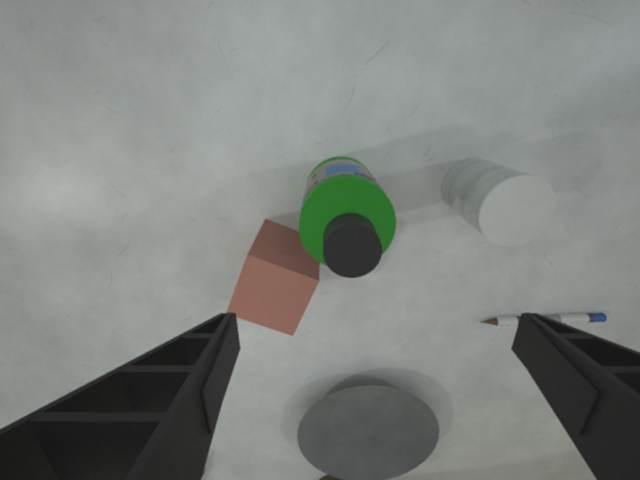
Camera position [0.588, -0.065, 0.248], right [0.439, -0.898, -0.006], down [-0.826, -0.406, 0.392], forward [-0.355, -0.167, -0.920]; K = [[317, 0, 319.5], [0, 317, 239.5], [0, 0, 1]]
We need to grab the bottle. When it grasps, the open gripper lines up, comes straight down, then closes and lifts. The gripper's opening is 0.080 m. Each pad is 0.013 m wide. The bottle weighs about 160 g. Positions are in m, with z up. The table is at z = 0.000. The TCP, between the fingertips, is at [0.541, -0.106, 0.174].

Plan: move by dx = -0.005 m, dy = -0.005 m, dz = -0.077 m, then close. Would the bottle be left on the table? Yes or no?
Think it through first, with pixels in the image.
Open fingertips: [280, 244] and [434, 244]
Their height above the table: 0.097 m
Way in: clear.
The fingers overlap it by 0.015 m from their tips.
Width at the pads: 0.028 m
Once gripped, the pads press on it head-on.
Weight: about 160 g
Center of mass: [343, 209], 0.003 m horizontally from the middle of where it's gripped
The pads can hold that.
Answer: No
